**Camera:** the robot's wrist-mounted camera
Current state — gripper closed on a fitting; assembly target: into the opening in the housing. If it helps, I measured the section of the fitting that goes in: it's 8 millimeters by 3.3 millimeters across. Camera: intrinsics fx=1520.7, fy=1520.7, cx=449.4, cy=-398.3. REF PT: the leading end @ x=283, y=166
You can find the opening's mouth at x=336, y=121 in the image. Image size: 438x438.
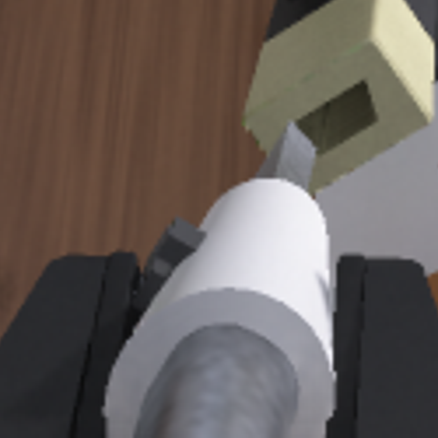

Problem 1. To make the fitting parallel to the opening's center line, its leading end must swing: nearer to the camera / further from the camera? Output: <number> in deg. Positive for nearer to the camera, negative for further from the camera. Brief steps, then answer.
Leading end at x=283, y=166
30 mm back along its center line: x=233, y=351
If it were straight, that would be at x=233, y=395
The difference has a component of 41.6 px nearer to the camera
At about 13.35 px/mm, that's 41.6 / 13.35 = 3.1 mm
Its rear end leans asin(3.1 / 30) = 6° that way, so its leading end points further from the camera
Answer: 6
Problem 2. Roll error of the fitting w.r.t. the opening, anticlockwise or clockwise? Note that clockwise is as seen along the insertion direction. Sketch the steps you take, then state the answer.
Across its leading end, its midline runs from x=266, y=156 to x=299, y=175
Matched to the opening, that would run from x=272, y=150 to x=293, y=181
So it's rolled about 25° anticlockwise
Answer: Anticlockwise
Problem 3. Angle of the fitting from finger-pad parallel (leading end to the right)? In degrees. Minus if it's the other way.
0
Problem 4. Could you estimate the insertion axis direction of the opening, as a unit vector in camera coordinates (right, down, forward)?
[0.00, -0.15, 0.99]
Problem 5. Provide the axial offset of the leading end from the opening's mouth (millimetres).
10.0 mm
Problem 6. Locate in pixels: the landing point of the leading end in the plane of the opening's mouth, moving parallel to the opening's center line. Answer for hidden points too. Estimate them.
x=295, y=110
